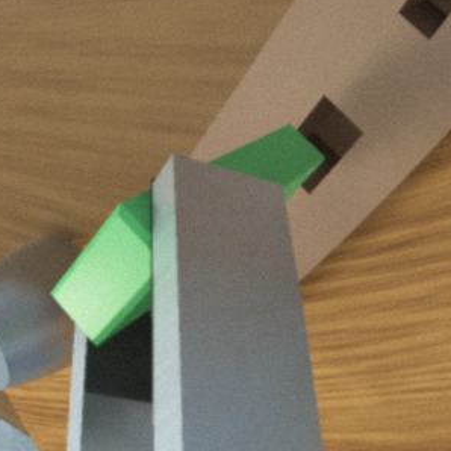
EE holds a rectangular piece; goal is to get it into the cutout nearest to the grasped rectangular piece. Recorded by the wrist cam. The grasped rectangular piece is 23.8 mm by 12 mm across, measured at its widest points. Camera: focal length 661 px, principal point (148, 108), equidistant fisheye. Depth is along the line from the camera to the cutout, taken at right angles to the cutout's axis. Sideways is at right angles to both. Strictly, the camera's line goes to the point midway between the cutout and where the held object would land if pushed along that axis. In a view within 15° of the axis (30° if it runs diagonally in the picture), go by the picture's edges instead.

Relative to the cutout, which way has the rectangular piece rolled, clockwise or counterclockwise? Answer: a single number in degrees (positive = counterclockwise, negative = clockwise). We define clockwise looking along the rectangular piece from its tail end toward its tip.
0
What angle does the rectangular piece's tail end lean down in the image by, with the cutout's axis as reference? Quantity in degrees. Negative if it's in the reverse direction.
-1
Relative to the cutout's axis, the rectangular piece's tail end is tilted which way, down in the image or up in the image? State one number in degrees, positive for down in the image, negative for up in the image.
-1
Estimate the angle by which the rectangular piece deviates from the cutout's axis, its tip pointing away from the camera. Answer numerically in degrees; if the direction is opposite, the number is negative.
12
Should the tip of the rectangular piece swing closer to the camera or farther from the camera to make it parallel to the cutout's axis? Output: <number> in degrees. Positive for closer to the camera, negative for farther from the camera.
12
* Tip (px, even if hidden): (279, 173)
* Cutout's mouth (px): (316, 146)
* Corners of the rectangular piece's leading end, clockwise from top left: (291, 128), (320, 156), (267, 215), (240, 188)
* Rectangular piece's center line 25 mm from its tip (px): (237, 200)
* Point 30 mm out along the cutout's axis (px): (258, 186)
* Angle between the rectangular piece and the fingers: 45°
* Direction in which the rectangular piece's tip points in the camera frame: [0.53, -0.14, 0.83]
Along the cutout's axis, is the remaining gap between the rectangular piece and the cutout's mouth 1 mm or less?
No
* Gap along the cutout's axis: 19.8 mm
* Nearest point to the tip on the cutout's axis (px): (280, 171)
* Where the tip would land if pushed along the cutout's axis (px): (315, 148)
